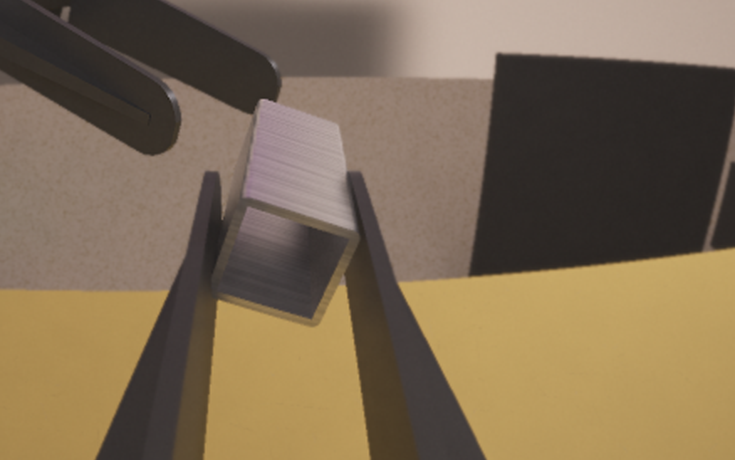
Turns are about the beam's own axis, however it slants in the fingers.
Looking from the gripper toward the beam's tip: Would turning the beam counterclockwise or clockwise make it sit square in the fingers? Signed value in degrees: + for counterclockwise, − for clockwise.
19
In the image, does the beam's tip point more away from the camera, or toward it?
away
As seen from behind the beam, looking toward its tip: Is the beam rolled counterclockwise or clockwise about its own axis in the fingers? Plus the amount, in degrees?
19° clockwise
